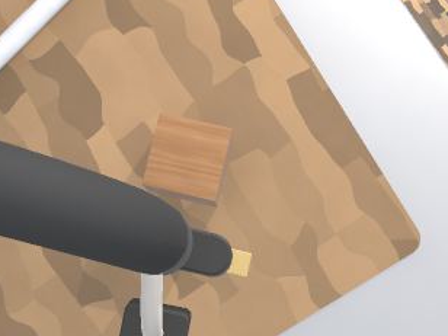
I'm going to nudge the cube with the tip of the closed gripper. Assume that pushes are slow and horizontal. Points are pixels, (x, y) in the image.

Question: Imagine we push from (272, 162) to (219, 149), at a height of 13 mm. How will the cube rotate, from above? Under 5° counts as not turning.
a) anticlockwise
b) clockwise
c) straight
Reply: a
